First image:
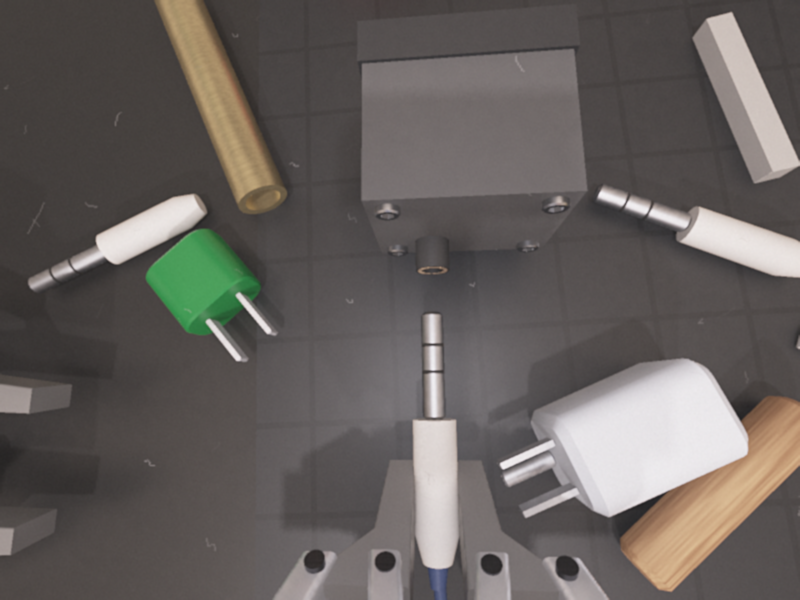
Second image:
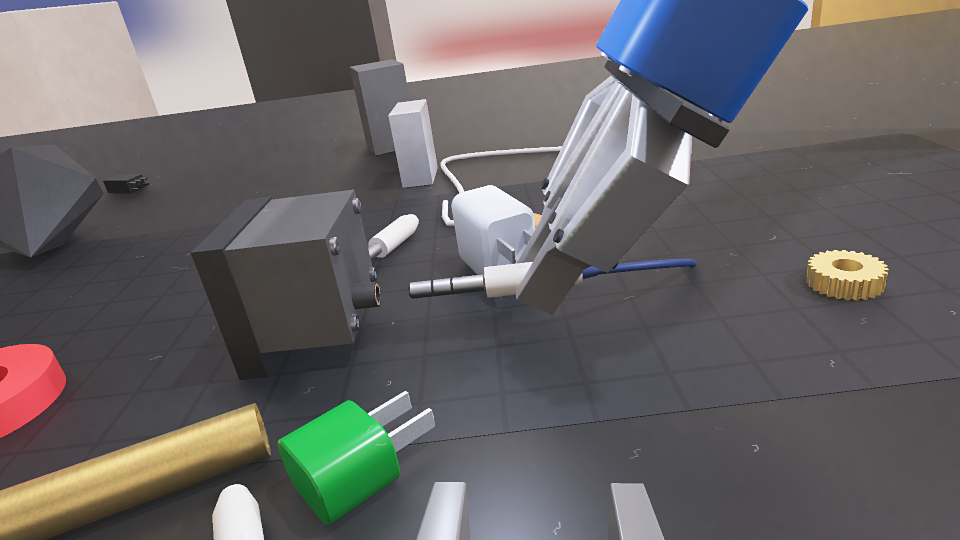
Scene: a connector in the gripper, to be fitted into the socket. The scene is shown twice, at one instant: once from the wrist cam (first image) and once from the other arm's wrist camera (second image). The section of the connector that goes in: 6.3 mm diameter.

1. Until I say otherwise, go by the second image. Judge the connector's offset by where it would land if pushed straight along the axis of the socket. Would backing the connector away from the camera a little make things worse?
No
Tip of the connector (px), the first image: (431, 312)
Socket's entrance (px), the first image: (432, 270)
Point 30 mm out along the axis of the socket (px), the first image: (435, 373)
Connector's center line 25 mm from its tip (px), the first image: (433, 401)
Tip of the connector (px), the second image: (409, 290)
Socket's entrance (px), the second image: (377, 294)
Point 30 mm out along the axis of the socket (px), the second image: (453, 285)
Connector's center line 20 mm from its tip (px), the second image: (460, 285)
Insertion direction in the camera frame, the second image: [-0.99, 0.11, 0.07]
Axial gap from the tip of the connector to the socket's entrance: 12.6 mm
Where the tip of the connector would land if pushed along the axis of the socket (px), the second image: (377, 294)
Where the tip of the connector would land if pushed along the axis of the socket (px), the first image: (430, 270)

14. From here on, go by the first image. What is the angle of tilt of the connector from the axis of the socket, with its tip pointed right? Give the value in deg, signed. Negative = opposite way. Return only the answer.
0
